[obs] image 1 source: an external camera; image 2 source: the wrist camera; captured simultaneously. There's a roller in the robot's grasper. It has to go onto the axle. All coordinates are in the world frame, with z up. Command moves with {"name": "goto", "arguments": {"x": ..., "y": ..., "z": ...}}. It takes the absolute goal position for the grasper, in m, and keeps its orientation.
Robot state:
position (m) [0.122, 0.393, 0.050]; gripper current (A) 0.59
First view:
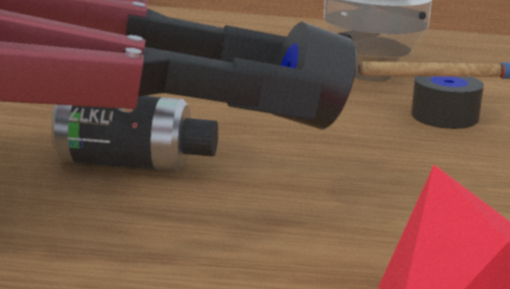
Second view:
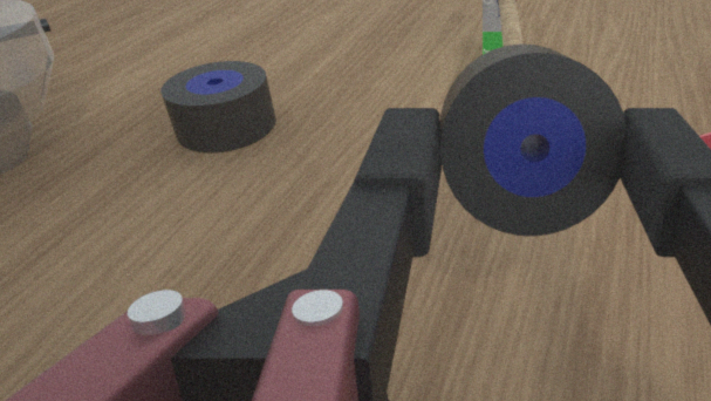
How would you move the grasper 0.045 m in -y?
{"name": "goto", "arguments": {"x": 0.122, "y": 0.348, "z": 0.050}}
